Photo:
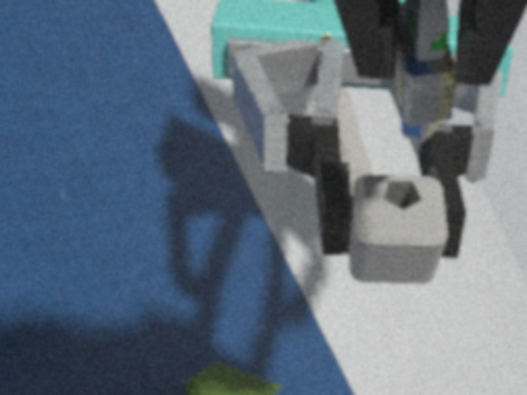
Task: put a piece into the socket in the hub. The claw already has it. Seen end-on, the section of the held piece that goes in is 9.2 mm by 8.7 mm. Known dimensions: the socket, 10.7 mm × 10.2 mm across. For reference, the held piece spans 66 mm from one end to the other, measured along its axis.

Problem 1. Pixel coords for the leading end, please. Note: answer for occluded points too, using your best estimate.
[417, 134]
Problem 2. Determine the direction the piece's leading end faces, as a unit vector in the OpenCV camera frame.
[-0.06, 0.46, 0.88]
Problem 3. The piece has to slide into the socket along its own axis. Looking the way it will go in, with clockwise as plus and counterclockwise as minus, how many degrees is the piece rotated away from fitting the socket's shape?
-8°
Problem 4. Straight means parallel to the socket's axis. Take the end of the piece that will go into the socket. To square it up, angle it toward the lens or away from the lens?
Toward the lens
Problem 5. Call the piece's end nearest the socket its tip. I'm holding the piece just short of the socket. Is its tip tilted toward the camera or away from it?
Away from the camera.
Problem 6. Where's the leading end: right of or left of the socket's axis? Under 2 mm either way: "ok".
ok
